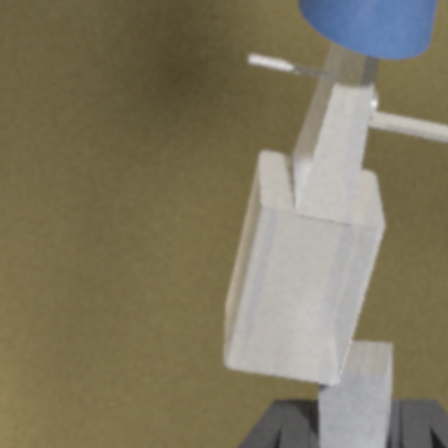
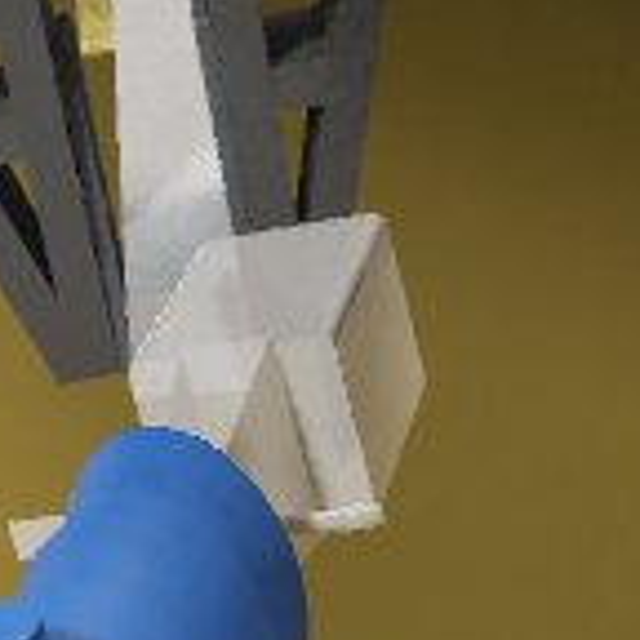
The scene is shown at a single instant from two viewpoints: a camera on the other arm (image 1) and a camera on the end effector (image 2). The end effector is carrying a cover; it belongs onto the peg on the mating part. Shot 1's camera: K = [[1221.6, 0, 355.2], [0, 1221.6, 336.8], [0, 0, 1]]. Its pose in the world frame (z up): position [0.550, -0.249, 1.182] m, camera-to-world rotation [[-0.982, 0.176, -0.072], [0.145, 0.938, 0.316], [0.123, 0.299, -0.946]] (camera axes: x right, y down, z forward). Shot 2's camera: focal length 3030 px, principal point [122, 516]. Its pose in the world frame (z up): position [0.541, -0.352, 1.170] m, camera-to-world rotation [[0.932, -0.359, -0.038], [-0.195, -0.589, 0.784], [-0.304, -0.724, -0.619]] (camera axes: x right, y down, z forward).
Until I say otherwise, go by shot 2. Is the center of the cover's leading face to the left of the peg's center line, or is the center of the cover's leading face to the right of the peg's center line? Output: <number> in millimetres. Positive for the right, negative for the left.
+7
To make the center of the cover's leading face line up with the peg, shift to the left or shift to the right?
left
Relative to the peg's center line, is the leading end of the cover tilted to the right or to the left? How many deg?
14.0° right
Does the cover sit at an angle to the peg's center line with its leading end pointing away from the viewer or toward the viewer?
away
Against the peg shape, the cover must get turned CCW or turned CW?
CW
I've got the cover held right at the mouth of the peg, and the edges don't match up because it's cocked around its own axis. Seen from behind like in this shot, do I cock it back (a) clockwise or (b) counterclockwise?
a
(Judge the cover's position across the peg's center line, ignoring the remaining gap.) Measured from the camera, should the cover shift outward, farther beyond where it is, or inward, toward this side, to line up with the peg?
Outward
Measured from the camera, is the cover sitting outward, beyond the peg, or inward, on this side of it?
Inward
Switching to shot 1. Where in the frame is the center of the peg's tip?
[356, 356]
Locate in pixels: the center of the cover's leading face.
[280, 345]
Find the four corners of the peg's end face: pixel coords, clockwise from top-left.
[328, 339], [392, 343], [385, 374], [318, 370]
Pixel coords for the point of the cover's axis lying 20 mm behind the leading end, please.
[326, 164]
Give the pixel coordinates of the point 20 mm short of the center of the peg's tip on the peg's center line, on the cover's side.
[357, 166]
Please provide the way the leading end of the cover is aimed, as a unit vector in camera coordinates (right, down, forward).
[-0.24, 0.81, 0.53]
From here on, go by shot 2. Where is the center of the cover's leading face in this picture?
[312, 315]
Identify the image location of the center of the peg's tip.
[186, 343]
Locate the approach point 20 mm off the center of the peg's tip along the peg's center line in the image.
[201, 512]
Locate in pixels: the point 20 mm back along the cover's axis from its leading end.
[244, 465]
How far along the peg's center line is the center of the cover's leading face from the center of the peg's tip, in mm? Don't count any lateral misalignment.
2 mm
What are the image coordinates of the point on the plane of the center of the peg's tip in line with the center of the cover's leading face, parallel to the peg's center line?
[310, 301]
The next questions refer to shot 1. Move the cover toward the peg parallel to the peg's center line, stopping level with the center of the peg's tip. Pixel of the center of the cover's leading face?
[280, 362]
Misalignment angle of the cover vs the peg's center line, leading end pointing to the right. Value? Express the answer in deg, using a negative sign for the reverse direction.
-13.5
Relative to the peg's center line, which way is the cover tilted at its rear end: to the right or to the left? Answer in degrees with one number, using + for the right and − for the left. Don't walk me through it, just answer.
+13.5
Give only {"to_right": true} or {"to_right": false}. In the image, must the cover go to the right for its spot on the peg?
{"to_right": true}
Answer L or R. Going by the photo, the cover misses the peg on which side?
L
